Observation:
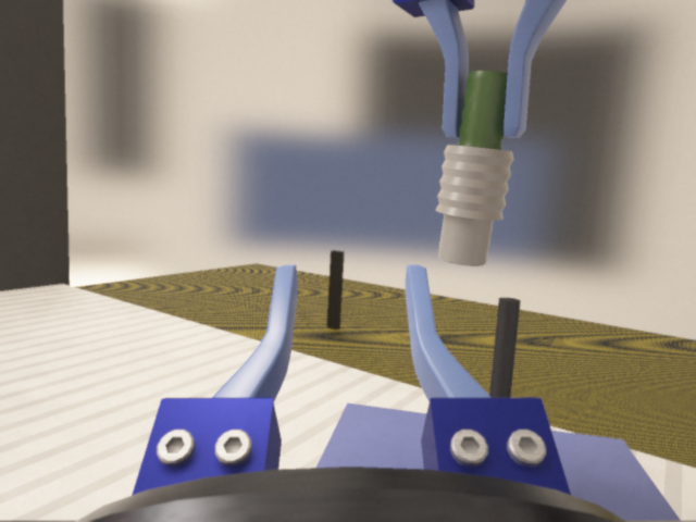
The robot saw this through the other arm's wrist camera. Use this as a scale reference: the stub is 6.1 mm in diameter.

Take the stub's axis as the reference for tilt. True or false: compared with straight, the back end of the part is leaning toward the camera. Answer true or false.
true
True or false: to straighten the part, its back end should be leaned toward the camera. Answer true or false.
false
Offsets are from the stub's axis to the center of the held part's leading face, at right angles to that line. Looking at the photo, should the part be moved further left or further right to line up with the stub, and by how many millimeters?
Further right, 13.8 mm
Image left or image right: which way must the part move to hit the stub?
Image right
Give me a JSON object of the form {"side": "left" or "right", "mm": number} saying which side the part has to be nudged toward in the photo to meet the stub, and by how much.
{"side": "right", "mm": 13.8}
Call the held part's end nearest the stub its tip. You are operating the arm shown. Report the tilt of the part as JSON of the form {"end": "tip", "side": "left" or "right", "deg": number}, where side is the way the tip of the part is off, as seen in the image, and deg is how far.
{"end": "tip", "side": "left", "deg": 4.1}
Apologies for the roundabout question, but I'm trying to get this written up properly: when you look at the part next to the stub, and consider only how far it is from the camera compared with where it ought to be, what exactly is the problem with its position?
It's too close to the camera
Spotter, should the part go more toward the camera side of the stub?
No
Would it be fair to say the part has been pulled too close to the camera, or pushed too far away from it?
pulled
